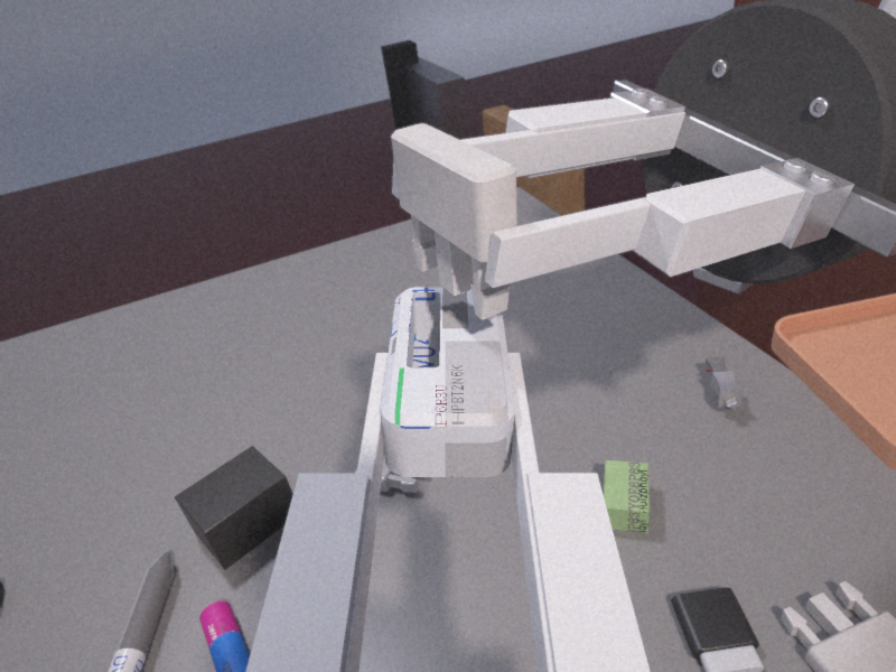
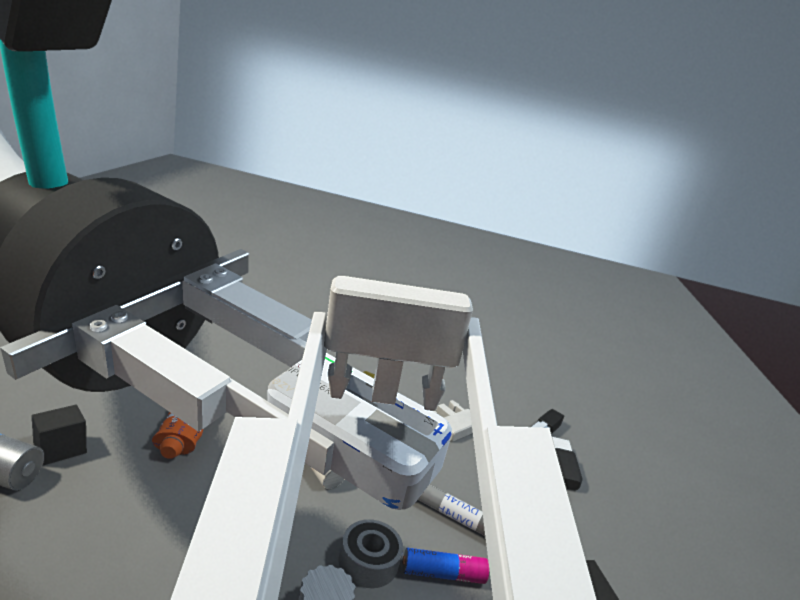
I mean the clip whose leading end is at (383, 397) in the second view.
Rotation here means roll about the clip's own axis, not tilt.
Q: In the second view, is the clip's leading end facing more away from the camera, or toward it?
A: Away
